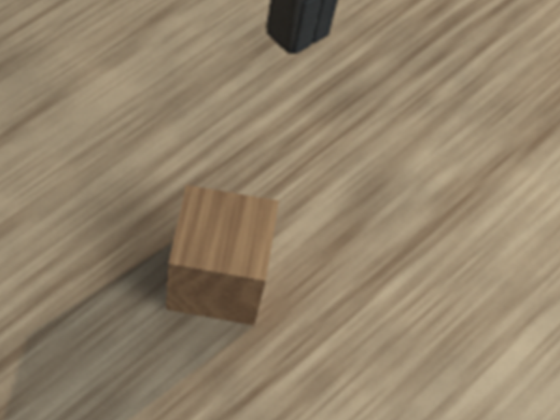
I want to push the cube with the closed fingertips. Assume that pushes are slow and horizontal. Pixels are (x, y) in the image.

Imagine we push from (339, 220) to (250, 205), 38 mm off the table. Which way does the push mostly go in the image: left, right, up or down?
left

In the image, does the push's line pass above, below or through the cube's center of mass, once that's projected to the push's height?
Above it

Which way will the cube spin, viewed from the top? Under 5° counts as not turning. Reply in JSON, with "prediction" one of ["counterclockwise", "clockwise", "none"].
{"prediction": "counterclockwise"}
